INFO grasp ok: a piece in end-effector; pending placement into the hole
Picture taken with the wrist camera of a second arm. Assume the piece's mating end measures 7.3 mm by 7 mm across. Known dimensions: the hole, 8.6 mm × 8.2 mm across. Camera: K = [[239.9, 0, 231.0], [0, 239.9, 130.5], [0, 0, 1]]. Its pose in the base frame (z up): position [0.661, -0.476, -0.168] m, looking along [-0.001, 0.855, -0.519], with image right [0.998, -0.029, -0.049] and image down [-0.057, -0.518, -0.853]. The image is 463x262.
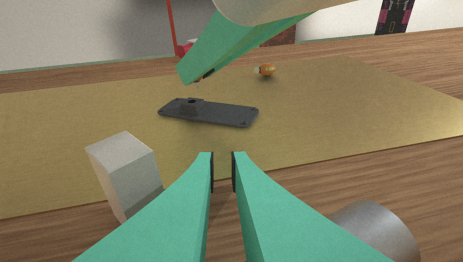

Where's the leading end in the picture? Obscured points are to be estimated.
[195, 87]
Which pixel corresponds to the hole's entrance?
[191, 101]
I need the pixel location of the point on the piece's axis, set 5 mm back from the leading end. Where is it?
[194, 81]
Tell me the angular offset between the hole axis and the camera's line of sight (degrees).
67
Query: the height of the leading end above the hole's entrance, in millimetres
13.0
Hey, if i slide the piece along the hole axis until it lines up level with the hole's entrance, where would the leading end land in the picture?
[197, 100]
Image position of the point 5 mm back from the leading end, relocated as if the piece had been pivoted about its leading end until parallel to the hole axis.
[194, 81]
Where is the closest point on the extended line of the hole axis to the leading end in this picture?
[189, 87]
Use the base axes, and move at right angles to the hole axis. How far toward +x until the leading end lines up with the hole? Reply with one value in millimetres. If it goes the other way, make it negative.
-4.7
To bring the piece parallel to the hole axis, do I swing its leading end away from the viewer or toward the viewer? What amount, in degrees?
Hard to tell from this view: somewhere between 20° toward and 12° away. A closer look or another angle would help.
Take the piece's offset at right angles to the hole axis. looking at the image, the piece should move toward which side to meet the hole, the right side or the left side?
the left side
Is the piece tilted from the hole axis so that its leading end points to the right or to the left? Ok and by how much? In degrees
Unclear from this view: probably between 18° left and 14° right. A closer look or another angle would help.
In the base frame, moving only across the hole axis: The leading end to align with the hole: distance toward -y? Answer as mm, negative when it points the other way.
1.0
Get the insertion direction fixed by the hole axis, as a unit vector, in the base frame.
[0.00, 0.00, -1.00]
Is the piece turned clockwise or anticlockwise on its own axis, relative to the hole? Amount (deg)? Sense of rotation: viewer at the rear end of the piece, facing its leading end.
Can't tell exactly from this view: somewhere between 52° clockwise and 5° anticlockwise. I'd look again from closer, or from another side.
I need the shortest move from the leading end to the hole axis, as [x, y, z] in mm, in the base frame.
[-4.7, -1.0, 0.0]
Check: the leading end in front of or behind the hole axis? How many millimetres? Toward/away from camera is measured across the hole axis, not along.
Can't tell exactly from this view: probably between 8.0 mm in front and 2.0 mm behind. I'd look again from closer, or from another side.
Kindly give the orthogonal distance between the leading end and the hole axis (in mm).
4.8
